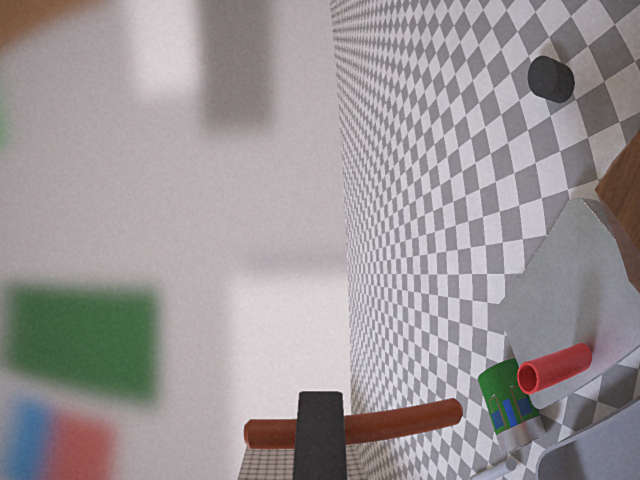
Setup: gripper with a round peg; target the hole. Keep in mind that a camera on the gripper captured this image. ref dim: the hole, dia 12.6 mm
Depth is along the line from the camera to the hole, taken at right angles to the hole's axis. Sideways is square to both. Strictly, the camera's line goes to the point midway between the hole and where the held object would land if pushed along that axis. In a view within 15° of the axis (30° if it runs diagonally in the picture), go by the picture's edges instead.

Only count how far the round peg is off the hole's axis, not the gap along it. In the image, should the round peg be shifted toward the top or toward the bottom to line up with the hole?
Toward the top

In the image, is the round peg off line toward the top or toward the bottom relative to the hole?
Toward the bottom

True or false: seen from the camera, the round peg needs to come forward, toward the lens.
True

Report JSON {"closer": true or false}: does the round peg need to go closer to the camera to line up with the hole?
{"closer": true}
